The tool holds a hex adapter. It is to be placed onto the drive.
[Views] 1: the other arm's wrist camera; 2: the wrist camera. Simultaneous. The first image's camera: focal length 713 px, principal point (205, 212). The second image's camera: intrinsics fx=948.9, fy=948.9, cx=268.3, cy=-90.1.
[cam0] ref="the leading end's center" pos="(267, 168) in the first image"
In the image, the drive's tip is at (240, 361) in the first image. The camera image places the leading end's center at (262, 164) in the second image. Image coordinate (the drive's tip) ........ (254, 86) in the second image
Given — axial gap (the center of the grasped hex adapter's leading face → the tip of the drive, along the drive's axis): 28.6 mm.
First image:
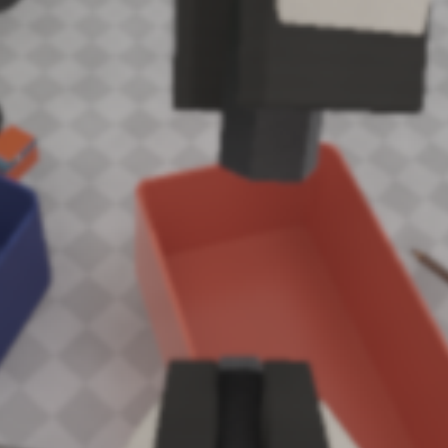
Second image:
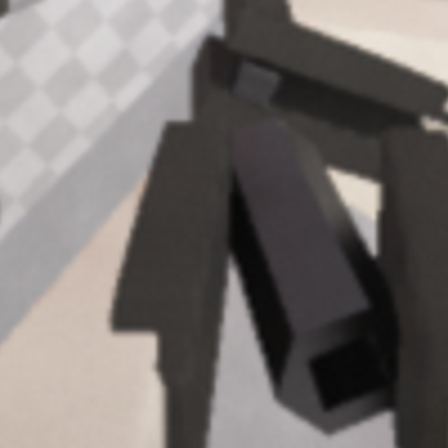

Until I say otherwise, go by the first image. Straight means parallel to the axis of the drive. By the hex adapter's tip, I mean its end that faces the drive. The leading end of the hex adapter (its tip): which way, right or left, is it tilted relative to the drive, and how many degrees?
Left, 5°
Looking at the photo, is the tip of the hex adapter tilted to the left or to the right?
To the left.
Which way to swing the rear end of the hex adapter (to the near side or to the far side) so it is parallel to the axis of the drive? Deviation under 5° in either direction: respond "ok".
Far side
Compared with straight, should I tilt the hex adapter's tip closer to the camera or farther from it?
Closer to the camera.
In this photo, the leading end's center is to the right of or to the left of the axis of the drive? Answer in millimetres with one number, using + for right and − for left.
3.5
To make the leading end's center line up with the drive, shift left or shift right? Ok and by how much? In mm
Left, 3.5 mm
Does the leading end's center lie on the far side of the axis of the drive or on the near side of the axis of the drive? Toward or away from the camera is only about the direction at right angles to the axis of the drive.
Near side
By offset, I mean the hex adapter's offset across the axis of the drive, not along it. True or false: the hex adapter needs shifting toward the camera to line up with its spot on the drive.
False
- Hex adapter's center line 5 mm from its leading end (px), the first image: (270, 134)
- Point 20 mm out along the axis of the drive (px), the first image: (241, 227)
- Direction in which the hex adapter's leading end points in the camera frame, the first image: [-0.07, 0.93, 0.37]
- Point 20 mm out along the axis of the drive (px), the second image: (245, 149)
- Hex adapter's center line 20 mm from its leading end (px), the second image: (302, 260)
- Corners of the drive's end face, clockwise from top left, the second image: (243, 62), (280, 77), (264, 111), (227, 96)
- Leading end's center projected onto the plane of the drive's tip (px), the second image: (271, 71)
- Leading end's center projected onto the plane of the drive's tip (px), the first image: (264, 365)
